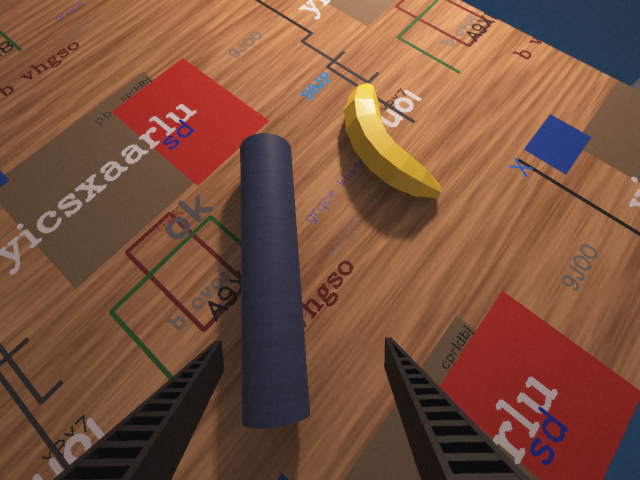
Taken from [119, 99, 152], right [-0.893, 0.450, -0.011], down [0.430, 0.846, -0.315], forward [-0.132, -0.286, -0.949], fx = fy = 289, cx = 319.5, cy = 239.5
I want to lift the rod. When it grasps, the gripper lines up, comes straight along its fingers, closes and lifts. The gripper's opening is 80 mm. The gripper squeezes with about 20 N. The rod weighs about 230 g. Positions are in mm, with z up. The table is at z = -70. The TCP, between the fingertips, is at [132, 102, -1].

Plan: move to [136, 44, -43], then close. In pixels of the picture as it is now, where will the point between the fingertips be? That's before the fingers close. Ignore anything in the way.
[266, 271]

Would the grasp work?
Yes
